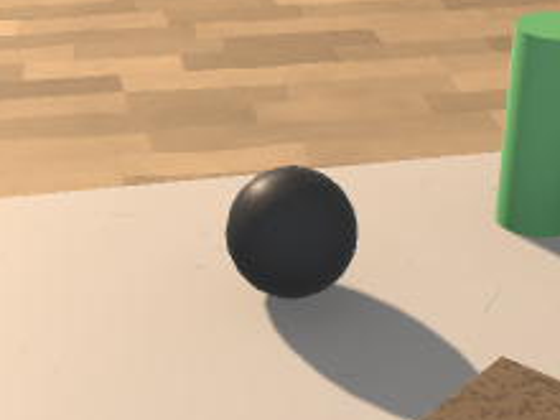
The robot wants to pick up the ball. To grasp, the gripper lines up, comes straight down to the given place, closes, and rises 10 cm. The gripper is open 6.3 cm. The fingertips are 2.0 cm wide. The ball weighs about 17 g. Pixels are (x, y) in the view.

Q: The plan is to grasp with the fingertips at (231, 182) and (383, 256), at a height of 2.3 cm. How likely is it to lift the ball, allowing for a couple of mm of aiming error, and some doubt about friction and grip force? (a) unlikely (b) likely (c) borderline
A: b
